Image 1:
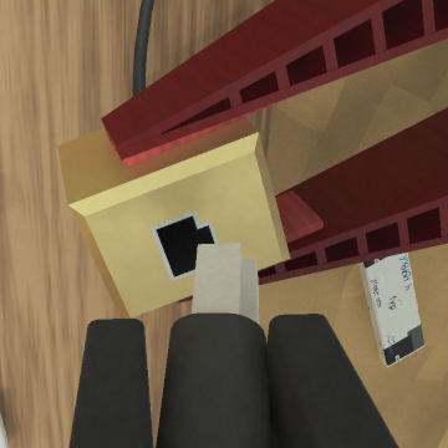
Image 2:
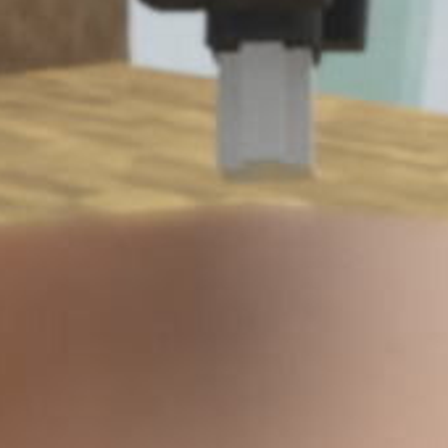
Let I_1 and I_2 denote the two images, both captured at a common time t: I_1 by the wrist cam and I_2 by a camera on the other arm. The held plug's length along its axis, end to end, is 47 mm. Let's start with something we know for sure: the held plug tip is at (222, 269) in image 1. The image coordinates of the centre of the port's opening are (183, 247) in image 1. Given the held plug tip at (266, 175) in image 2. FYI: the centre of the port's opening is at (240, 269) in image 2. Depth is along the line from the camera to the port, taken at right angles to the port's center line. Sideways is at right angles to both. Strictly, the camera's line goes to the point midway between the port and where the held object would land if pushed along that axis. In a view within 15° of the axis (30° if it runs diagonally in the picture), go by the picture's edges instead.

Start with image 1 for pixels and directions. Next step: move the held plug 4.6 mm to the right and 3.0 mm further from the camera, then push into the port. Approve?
Not yet. That move goes the wrong way. Tilt the held plug's tail end 20 deg to the right, pivoting on its tip. Roll it 7 deg anticlockwise, as seen from its tail end. Shift the held plug 4.6 mm to the left and 3.0 mm further from the camera. Then slide it straight in.
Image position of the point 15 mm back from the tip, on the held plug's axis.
(219, 343)
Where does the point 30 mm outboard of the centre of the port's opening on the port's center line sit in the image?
(238, 374)
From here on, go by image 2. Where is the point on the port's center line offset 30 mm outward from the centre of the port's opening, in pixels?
(239, 31)
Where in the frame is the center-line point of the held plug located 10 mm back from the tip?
(266, 98)
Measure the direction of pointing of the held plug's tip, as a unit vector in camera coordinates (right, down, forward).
[0.00, 1.00, -0.09]
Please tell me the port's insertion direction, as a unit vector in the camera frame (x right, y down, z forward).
[0.00, 0.96, 0.26]
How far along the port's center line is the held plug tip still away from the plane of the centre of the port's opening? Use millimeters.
12.6 mm
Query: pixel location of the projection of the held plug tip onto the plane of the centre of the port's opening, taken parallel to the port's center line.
(265, 274)
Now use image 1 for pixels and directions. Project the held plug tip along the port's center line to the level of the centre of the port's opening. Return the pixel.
(200, 225)
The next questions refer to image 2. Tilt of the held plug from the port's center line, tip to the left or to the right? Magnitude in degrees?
0 deg
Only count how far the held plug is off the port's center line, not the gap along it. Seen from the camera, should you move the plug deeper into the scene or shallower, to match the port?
Deeper
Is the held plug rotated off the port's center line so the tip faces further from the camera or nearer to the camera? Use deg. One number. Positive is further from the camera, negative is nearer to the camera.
-21
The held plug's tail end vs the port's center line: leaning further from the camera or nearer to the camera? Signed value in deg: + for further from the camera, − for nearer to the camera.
21
